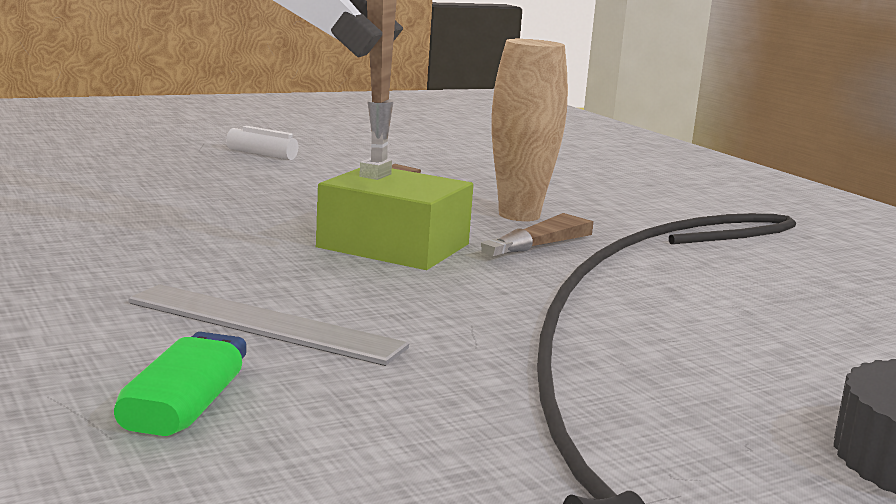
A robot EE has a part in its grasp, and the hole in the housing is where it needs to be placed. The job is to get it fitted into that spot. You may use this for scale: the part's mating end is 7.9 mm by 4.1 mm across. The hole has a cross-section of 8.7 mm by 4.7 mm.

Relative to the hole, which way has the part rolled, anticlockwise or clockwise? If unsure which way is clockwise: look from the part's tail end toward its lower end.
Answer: Anticlockwise
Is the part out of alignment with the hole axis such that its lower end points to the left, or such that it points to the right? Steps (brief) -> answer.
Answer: Lower end at (379, 160)
50 mm back along its center line: (381, 24)
If it were straight, that would be at (386, 25)
The difference has a component of 5.1 px to the left
At about 2.77 px/mm, that's 5.1 / 2.77 = 1.8 mm
Its tail end leans asin(1.8 / 50) = 2° that way, so its lower end points to the right
=> Right
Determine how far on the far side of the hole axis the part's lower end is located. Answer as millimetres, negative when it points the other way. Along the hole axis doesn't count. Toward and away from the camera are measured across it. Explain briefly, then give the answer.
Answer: Lower end at (379, 160), hole at (376, 160)
Gap along the axis ≈ 8.8 mm
Pushed straight in, it lands at (378, 182)
Its miss has a component of 22.6 px nearer to the camera
Scale that way ≈ 0.59 px/mm
Offset = 22.6 / 0.59 = 38.3 mm
=> -38.3
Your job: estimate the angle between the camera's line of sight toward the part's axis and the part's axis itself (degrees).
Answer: 78°
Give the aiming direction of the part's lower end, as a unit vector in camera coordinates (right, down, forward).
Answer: [-0.03, 0.96, 0.29]
